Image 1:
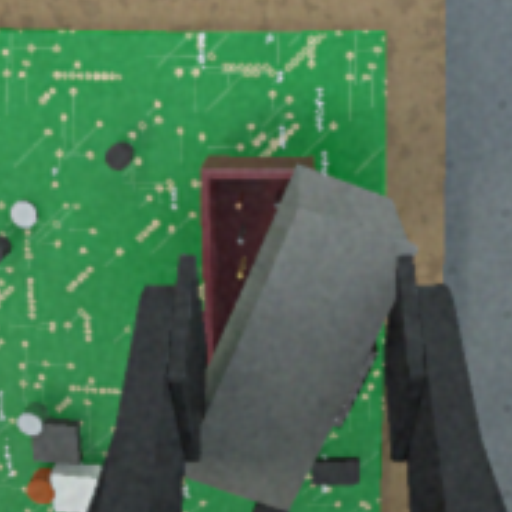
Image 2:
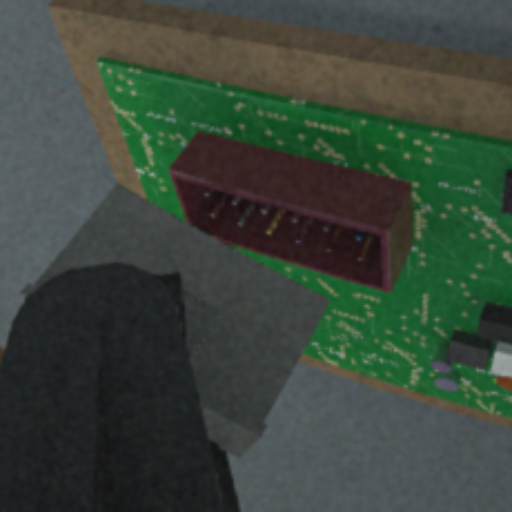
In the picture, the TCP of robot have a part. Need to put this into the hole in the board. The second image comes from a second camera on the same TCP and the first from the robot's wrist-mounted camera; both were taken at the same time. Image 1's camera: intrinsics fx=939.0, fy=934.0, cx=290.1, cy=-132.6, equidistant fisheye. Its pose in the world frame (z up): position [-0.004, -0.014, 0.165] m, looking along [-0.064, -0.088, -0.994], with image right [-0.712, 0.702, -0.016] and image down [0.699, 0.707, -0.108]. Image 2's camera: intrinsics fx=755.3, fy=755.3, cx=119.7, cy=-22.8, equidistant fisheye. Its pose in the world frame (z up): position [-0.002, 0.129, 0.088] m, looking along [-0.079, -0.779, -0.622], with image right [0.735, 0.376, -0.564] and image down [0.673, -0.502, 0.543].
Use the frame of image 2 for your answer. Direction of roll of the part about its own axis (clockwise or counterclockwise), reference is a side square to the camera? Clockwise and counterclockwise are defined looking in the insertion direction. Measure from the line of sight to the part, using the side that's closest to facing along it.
counterclockwise
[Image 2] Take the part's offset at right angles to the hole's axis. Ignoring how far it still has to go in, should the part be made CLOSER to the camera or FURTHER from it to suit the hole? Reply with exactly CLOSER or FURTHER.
FURTHER
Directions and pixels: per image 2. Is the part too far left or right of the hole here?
left
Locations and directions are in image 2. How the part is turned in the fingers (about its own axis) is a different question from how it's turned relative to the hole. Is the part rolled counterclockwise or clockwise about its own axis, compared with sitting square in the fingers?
clockwise
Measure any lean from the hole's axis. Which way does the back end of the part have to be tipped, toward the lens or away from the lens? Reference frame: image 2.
Away from the lens
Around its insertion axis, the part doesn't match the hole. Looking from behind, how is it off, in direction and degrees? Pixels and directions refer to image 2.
Clockwise by 23°
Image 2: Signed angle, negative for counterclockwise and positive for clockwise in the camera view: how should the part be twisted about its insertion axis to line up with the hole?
-23°
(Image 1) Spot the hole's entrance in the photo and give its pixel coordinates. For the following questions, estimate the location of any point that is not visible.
(258, 295)
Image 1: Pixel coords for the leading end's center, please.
(292, 297)
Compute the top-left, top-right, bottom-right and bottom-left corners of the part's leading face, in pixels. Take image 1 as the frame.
(297, 163), (391, 198), (288, 417), (198, 386)
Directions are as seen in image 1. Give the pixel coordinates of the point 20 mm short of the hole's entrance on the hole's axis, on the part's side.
(252, 342)
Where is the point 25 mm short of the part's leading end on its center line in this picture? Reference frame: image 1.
(293, 371)
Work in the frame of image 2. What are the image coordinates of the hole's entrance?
(277, 233)
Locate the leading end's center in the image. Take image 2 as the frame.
(214, 261)
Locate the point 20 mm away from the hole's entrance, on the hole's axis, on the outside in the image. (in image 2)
(220, 321)
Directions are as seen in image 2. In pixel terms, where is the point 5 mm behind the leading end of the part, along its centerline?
(199, 284)
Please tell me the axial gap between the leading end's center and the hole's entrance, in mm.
12.7 mm
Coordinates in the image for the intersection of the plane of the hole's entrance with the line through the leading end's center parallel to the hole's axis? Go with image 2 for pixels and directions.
(251, 206)
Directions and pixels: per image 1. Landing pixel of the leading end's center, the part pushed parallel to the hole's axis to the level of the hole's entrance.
(293, 270)
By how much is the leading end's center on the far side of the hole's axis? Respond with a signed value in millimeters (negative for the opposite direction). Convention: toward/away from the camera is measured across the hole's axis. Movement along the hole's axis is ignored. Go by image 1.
-4.9
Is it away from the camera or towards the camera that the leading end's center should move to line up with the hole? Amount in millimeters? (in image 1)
away, 4.9 mm
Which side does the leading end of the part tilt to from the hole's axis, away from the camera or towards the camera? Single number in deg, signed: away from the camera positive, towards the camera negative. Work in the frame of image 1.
-2
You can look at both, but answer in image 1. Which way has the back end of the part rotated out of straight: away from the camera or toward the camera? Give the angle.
Away from the camera, 2°
